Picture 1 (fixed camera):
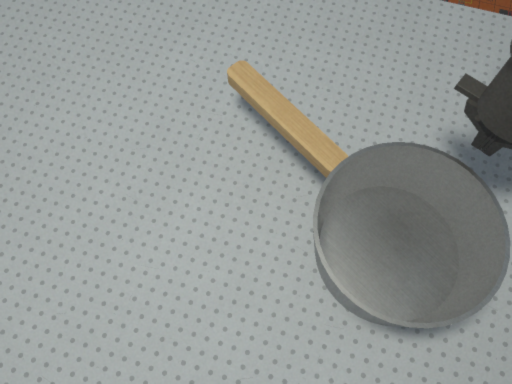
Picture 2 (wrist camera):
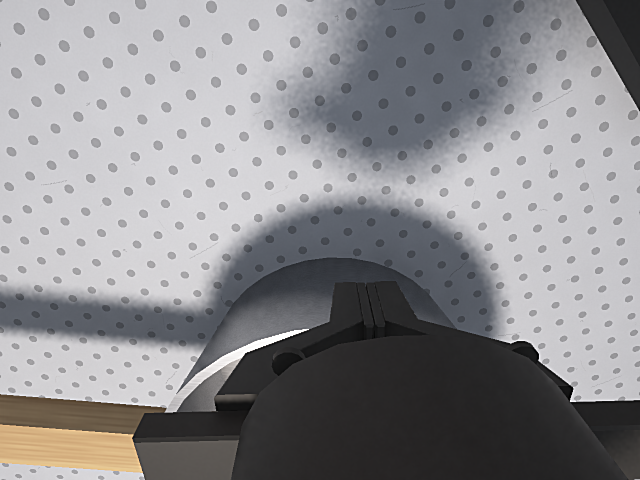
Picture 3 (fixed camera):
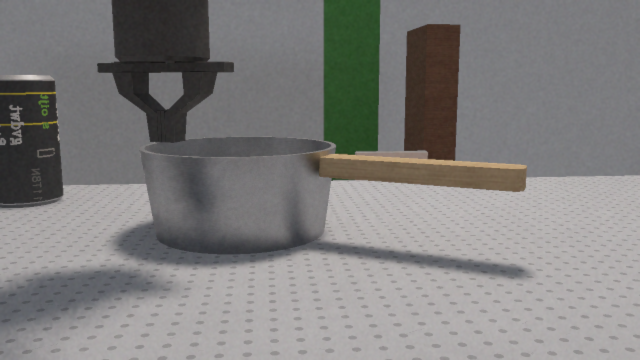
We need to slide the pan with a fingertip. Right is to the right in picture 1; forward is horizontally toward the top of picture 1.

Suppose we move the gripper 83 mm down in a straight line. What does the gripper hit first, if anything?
The pan
